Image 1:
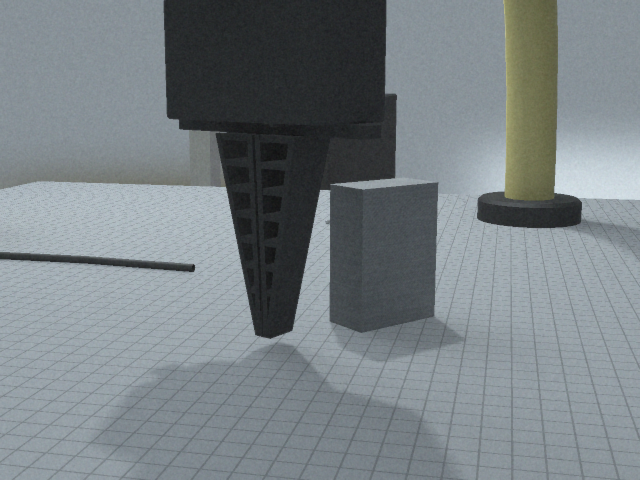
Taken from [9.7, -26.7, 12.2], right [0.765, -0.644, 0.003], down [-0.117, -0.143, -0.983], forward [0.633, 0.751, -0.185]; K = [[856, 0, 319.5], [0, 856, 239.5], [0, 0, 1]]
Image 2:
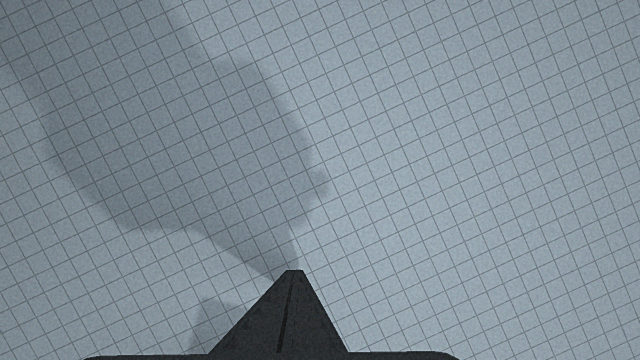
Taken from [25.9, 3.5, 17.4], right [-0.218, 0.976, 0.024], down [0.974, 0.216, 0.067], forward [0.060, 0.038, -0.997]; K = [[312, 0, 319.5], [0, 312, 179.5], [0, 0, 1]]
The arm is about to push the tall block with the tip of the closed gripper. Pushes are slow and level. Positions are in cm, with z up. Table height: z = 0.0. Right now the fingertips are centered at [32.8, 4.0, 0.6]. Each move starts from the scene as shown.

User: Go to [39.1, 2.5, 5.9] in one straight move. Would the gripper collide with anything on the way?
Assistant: Yes

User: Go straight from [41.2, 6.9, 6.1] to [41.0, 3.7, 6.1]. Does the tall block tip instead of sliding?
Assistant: Yes

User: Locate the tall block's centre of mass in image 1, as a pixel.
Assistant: [383, 252]

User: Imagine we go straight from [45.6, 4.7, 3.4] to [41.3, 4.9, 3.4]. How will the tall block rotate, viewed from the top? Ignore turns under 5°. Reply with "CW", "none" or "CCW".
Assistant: CCW

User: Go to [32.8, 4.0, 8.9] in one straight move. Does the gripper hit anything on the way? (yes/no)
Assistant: no

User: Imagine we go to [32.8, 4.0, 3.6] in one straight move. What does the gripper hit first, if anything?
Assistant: Nothing
